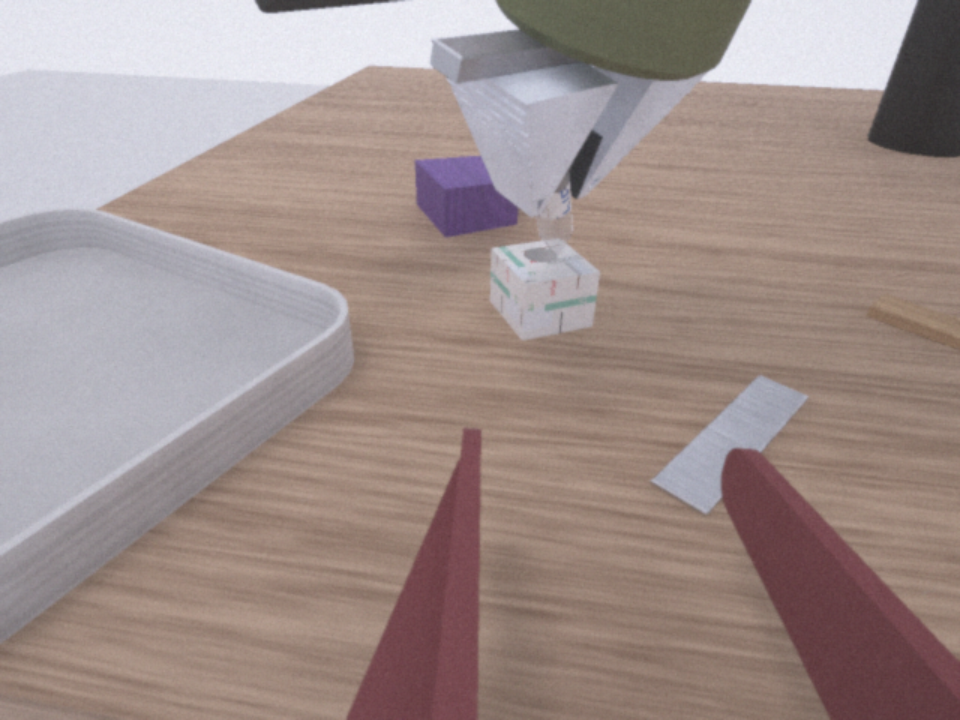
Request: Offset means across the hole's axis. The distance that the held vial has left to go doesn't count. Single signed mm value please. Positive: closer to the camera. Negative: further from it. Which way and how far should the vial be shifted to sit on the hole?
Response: -4.7
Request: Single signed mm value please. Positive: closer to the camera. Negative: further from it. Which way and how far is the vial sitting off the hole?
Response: 4.7
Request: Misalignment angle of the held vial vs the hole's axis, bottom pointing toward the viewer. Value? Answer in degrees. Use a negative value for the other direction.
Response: -20
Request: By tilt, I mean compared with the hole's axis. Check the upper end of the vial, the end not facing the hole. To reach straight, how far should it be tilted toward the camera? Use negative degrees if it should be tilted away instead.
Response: -20°
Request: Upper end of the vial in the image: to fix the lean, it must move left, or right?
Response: right
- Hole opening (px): (540,254)
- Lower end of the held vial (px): (557,252)
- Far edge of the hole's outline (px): (541,247)
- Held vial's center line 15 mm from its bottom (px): (554,221)
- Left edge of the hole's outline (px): (523,253)
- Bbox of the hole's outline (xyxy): [523, 247, 557, 262]
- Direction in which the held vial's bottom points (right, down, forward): [0.18, 0.59, 0.79]
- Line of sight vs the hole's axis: 65 degrees
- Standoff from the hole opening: 3.5 mm
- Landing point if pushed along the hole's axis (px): (557,261)
